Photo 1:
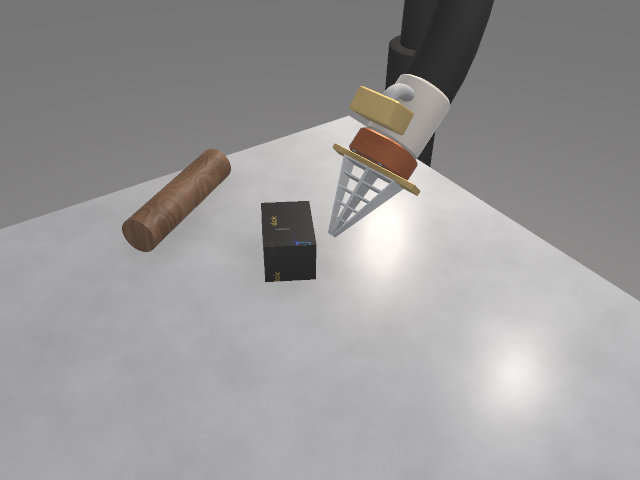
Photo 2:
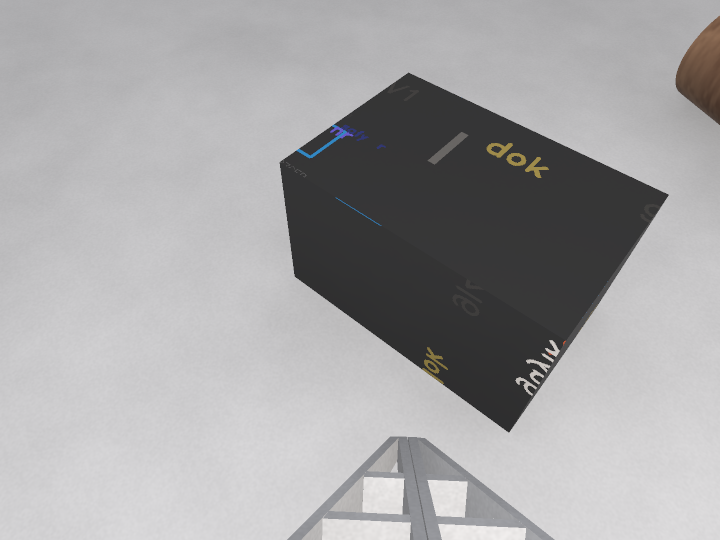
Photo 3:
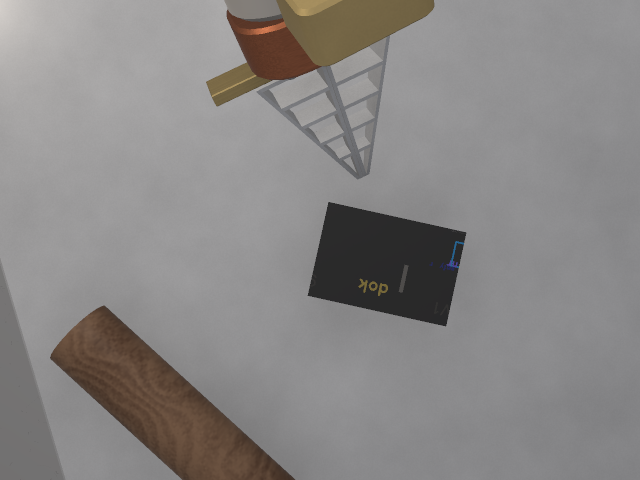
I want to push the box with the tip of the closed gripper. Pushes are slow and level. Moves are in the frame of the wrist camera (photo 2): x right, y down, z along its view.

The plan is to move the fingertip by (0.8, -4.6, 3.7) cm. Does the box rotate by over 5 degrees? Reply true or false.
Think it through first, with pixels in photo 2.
The push goes from (407, 448) to (423, 237).
In photo 2, it goes mostly up.
The center of mass is at (455, 241). Projected to the push's height, it's at (448, 271).
The push's line passes left of the center of mass.
Pushing up, left of the center of mass, turns it clockwise.
Answer: true

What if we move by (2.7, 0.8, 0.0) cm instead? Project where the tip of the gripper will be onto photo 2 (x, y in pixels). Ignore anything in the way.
(536, 485)

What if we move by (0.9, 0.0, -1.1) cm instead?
(460, 467)
